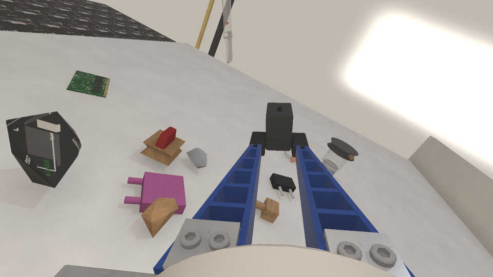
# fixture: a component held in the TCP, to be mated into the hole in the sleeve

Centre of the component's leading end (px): [229, 61]
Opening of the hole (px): [279, 108]
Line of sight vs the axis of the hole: 70°
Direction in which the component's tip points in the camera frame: [0.01, 0.85, 0.53]
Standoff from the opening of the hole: 27.2 mm
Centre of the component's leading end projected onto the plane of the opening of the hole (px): [231, 103]
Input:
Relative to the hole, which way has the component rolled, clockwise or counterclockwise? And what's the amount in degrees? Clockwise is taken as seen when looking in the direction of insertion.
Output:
Hard to tell from this view: somewhere between 14° clockwise and 17° counterclockwise. A closer look or another angle would help.
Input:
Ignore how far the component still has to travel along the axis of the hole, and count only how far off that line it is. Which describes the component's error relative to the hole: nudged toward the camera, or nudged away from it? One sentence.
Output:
It's nudged away from the camera.
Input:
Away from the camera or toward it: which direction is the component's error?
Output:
Away from the camera.
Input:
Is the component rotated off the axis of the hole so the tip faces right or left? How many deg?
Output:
1° left
